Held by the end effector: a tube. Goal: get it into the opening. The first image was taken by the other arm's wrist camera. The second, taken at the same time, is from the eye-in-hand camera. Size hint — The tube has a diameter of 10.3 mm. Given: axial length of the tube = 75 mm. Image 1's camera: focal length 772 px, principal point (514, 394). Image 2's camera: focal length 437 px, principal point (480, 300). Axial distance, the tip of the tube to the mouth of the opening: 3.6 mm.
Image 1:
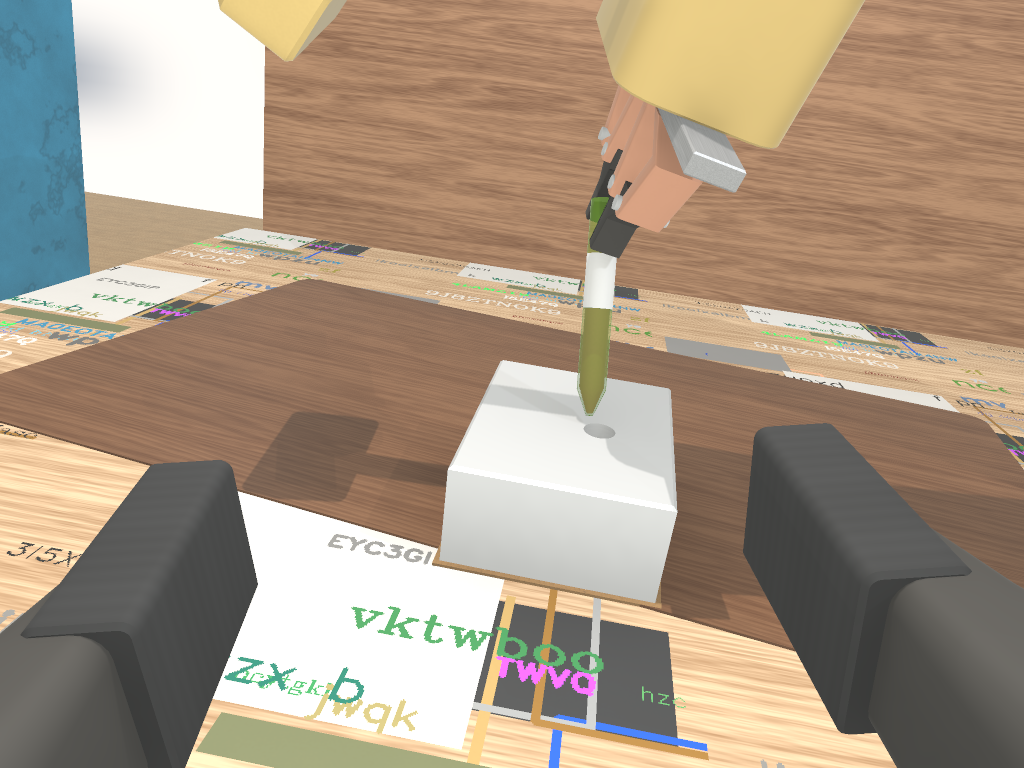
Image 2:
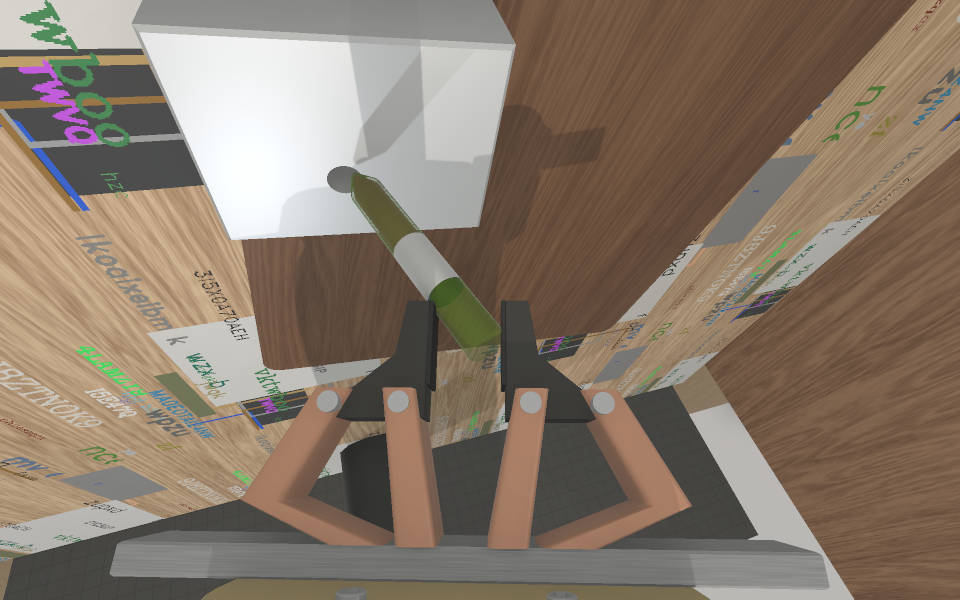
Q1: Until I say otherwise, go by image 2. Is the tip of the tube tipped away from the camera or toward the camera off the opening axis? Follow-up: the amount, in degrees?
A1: 6 deg away
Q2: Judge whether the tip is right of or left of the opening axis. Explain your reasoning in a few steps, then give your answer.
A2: Tip at (354, 176), opening at (344, 180)
Gap along the axis ≈ 3.6 mm
Pushed straight in, it lands at (354, 168)
Its miss has a component of 10.0 px right
Scale that way ≈ 3.2 px/mm
Offset = 10.0 / 3.2 = 3.1 mm
Answer: right
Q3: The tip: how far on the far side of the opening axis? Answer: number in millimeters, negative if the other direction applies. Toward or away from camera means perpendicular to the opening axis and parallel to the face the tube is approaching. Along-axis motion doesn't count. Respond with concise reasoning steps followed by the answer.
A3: Image 2: tip at (354, 176), opening at (344, 180)
Image 1: tip at (589, 415), opening at (599, 430)
Let g be the gap along the axis, d the offset away from image 2's camera, and s the offset to the right in image 2
s ≈ 3.1 mm
In image 2 it looks -1.2 mm out along the axis: 0.64 g + 0.77 d - 0.01 s = -1.2
In image 1 it looks 4.7 mm out along the axis: 0.89 g + 0.45 s = 4.7
Solving: g = 3.7 mm, d = -4.6 mm
Answer: -4.6
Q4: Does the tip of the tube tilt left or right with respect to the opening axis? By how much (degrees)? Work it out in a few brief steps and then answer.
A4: Tip at (354, 176)
50 mm back along its center line: (433, 276)
If it were straight, that would be at (366, 304)
The difference has a component of 68.2 px right
At about 3.93 px/mm, that's 68.2 / 3.93 = 17.4 mm
Its back end leans asin(17.4 / 50) = 20° that way, so its tip points left
Answer: 20 deg left
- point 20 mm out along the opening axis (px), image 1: (609, 379)
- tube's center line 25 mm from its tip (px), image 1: (594, 344)
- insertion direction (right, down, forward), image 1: [-0.12, 0.90, 0.42]
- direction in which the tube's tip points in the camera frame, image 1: [-0.07, 1.00, 0.07]
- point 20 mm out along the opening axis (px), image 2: (348, 223)
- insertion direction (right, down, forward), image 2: [-0.22, -0.81, 0.55]
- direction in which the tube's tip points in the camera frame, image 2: [-0.55, -0.67, 0.50]
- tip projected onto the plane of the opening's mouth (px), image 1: (587, 424)
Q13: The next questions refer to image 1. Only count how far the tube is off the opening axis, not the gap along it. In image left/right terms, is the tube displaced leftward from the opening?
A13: Yes
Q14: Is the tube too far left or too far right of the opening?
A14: left
